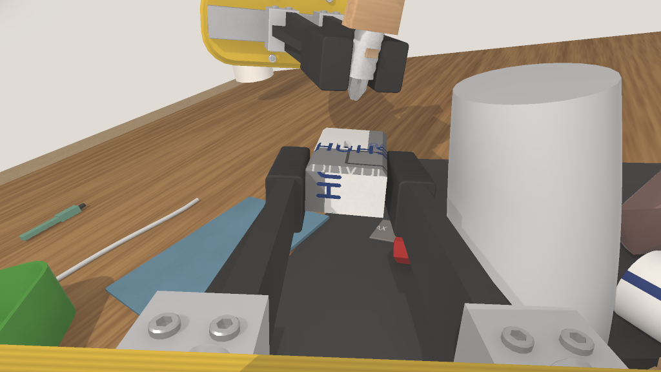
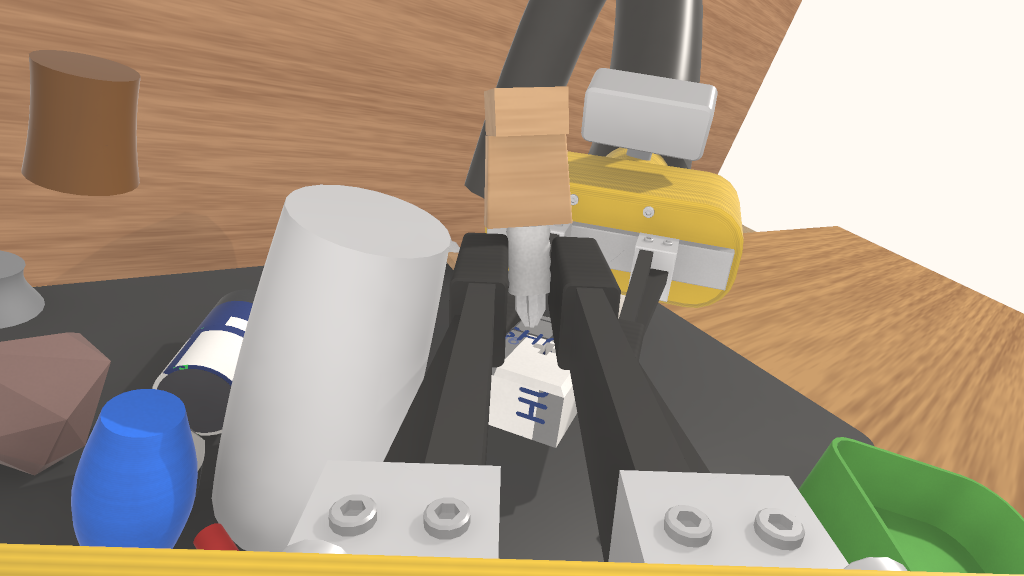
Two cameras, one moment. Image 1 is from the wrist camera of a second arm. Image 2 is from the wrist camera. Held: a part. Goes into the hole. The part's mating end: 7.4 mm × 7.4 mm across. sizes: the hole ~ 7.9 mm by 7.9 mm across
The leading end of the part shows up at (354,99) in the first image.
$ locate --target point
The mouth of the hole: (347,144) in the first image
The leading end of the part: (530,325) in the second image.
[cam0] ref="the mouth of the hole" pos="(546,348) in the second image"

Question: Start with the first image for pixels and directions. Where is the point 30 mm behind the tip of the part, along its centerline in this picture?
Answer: (372,19)
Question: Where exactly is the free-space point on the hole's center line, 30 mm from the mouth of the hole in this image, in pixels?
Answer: (351,61)
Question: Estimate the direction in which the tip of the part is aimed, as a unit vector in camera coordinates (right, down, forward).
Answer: [-0.20, 0.86, 0.47]
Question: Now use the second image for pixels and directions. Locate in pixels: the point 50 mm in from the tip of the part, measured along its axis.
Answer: (525,124)
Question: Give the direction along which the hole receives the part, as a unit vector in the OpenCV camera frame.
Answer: [-0.11, 0.93, 0.35]
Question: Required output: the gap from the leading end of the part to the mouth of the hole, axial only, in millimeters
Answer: 13.3 mm
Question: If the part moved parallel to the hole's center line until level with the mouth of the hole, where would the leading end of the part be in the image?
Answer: (524,370)
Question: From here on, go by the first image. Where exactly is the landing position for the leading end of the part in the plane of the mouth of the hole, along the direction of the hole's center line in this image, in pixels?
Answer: (352,131)
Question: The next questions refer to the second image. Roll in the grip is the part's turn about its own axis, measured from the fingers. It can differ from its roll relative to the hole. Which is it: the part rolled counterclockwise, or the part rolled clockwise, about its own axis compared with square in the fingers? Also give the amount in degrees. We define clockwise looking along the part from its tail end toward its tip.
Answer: counterclockwise, 10°
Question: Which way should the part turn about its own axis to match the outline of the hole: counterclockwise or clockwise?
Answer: clockwise
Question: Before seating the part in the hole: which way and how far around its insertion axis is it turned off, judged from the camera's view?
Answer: counterclockwise 34°
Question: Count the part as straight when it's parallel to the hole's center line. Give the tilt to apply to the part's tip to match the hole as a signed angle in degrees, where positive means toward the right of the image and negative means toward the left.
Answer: -9°
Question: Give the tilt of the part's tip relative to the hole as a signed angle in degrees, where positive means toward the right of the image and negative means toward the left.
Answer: +9°
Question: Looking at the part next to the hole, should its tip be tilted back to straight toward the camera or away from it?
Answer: Its tip should be tilted back away from the camera.
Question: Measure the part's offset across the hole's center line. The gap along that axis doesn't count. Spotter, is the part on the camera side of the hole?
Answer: Yes
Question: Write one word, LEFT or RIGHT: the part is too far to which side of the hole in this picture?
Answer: LEFT
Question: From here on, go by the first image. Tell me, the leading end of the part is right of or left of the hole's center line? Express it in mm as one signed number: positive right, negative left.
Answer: +1.6
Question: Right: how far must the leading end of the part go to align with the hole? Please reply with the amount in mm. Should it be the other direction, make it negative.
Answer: -1.6
